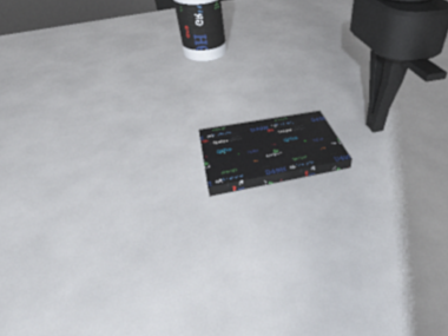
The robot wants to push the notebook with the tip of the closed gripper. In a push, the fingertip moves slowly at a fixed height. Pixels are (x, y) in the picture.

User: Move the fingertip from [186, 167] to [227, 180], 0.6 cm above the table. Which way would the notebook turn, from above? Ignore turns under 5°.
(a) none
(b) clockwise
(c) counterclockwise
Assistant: c
